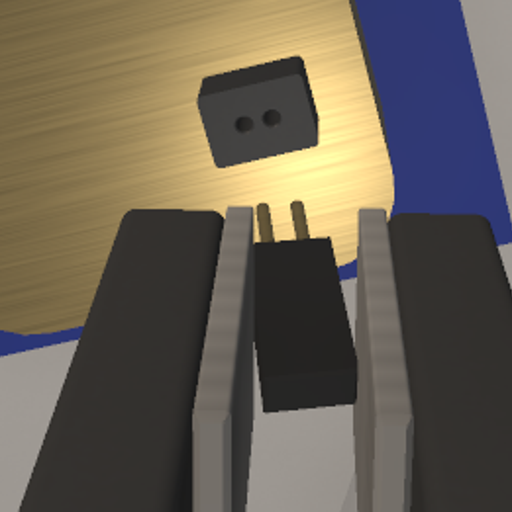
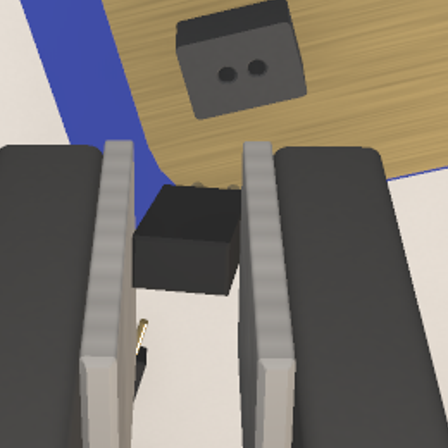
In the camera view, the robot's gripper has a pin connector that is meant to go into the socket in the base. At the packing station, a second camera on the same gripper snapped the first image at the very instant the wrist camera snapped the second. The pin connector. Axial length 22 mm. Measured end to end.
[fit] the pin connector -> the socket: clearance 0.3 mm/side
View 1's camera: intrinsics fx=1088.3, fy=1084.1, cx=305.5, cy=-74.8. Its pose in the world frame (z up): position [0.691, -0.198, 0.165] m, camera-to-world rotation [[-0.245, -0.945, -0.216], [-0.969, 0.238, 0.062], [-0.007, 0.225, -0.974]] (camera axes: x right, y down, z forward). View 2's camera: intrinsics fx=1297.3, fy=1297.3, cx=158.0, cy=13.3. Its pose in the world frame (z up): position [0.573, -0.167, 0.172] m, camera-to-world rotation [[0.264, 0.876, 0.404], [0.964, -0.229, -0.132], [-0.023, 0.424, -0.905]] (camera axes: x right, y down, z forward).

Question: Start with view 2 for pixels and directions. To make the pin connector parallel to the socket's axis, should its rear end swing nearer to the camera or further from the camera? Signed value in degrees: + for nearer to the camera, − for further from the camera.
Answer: -17
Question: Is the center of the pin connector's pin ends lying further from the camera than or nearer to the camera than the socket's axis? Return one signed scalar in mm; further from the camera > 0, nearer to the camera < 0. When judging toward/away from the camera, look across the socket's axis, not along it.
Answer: 0.6
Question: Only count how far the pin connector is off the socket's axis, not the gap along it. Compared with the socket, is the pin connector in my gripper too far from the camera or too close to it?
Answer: It's too far from the camera.
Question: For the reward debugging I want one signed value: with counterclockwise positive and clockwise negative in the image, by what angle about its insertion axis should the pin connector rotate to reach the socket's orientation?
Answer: 15°
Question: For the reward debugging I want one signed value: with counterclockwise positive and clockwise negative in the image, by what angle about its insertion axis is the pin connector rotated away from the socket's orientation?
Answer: -15°
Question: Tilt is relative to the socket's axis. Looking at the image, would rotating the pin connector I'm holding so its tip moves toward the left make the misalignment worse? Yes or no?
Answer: No
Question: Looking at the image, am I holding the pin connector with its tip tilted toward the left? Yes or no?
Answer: No
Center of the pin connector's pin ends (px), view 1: [279, 206]
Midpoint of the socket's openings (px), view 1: [258, 121]
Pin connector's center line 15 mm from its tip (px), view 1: [299, 325]
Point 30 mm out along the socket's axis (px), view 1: [242, 247]
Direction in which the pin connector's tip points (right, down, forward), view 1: [-0.14, -0.49, 0.86]
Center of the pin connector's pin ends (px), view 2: [215, 189]
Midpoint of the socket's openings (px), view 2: [241, 71]
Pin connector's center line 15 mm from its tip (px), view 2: [192, 238]
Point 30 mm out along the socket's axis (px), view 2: [253, 222]
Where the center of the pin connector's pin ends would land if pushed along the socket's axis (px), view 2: [212, 78]
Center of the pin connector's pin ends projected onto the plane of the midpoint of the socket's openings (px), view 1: [285, 116]
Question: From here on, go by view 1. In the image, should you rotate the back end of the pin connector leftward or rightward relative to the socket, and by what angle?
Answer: Leftward, 10°
